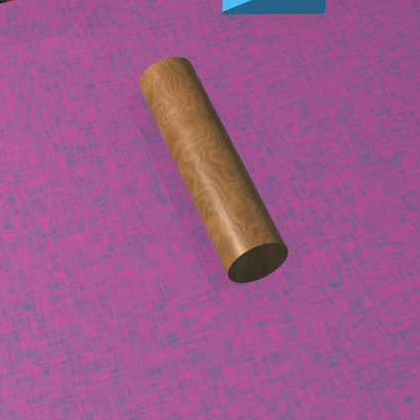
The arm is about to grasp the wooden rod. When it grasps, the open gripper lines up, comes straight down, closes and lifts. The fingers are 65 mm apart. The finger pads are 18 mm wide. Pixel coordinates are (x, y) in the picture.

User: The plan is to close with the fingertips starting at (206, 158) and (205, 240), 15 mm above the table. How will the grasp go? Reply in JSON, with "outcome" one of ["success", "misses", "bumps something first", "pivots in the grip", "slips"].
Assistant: {"outcome": "bumps something first"}
